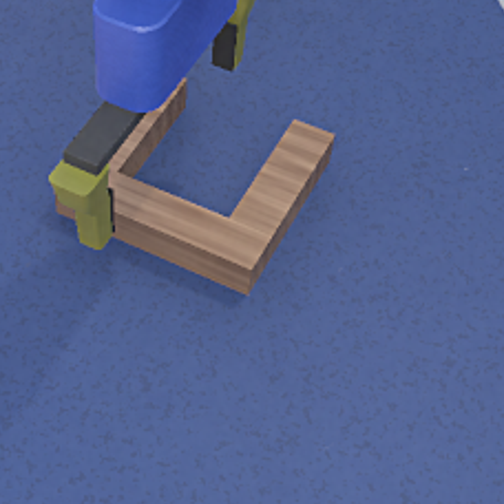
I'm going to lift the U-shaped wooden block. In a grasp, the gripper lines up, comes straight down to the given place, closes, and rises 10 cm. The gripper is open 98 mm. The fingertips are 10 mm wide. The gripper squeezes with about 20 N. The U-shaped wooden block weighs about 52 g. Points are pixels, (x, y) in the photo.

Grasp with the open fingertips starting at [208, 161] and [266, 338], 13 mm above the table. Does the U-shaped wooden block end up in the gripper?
Yes
